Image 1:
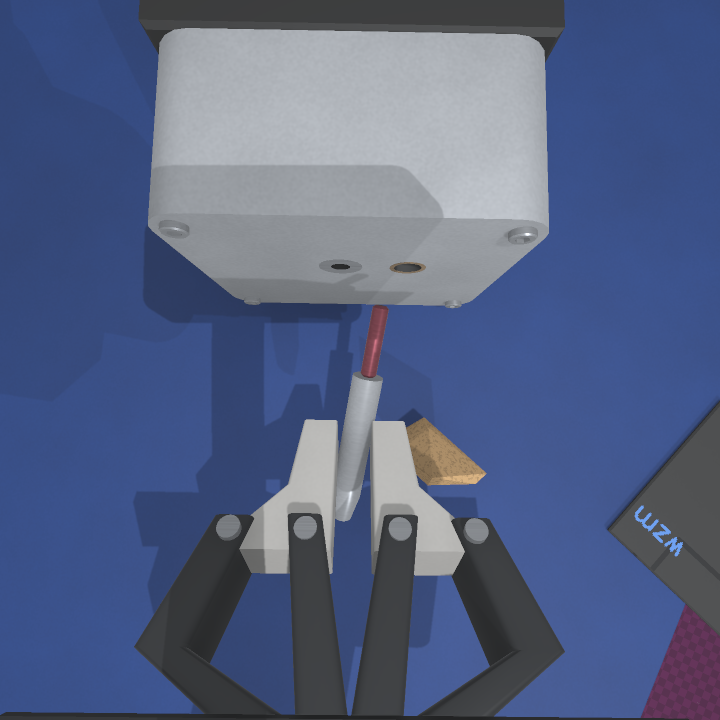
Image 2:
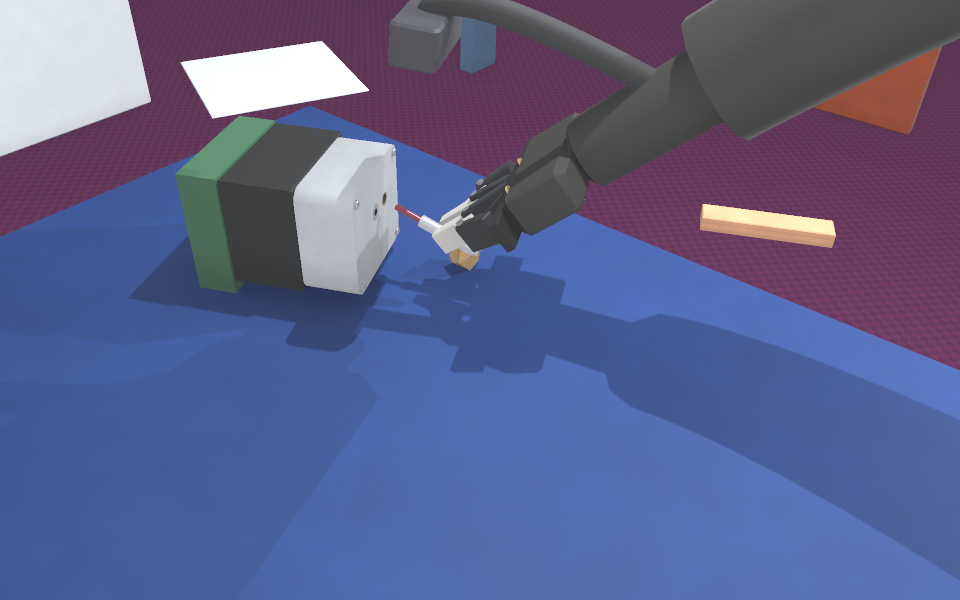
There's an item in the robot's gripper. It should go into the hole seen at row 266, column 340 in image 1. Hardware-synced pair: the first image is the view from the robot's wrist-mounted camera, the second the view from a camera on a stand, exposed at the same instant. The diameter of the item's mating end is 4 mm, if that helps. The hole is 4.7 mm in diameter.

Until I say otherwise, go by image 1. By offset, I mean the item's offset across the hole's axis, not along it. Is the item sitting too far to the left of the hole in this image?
No
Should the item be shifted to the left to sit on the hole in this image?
Yes
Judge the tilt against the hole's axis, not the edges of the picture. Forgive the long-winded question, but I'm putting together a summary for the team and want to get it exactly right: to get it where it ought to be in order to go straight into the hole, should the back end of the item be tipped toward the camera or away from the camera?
Toward
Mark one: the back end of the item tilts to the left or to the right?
left
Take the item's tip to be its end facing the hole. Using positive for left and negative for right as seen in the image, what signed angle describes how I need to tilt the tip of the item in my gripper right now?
9.0°
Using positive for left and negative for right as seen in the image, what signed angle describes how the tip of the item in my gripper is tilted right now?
-9.0°
